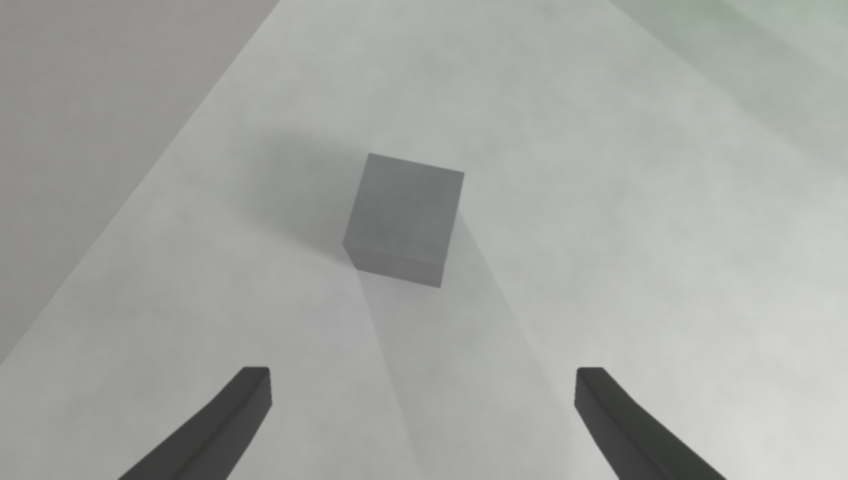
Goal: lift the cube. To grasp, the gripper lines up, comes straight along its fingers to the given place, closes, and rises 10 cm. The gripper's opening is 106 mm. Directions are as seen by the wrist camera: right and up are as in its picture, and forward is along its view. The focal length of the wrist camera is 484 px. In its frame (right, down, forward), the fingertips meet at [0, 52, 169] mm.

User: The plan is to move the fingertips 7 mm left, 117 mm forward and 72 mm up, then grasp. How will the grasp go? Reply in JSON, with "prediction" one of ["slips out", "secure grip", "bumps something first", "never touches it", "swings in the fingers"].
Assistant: {"prediction": "secure grip"}

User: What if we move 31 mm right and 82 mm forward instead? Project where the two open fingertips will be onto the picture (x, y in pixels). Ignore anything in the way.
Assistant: [381, 339] and [585, 339]

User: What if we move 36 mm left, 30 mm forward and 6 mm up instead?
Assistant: [207, 350] and [465, 350]

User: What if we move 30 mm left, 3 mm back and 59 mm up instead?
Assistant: [181, 217] and [491, 218]

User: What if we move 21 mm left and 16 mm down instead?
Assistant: [211, 433] and [515, 434]

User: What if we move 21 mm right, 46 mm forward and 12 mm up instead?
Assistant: [350, 329] and [589, 329]

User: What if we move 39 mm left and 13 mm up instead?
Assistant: [160, 348] and [464, 349]

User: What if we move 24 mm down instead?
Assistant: [271, 457] and [575, 457]
